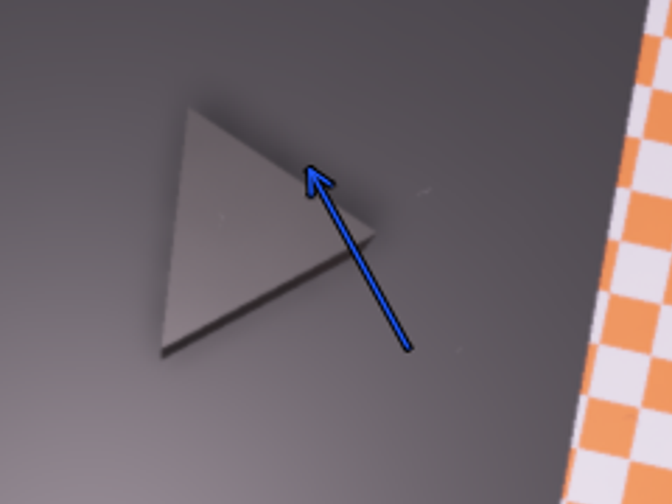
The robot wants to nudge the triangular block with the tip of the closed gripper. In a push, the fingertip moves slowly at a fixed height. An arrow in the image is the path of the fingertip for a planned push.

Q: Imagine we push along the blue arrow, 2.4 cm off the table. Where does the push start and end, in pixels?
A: From (408, 348) to (310, 170)

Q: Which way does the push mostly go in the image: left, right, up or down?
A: up

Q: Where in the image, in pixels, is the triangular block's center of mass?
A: (239, 239)

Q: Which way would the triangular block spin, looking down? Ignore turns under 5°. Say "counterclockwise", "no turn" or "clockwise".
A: counterclockwise
